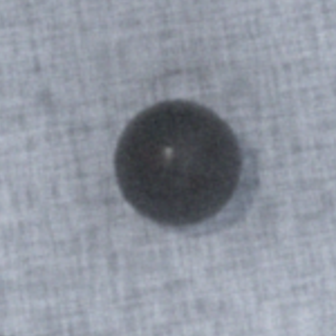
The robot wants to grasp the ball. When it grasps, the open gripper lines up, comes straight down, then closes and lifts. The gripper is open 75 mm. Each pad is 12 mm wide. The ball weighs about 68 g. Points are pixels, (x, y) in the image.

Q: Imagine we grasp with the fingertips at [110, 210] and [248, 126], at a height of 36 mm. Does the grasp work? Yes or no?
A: Yes
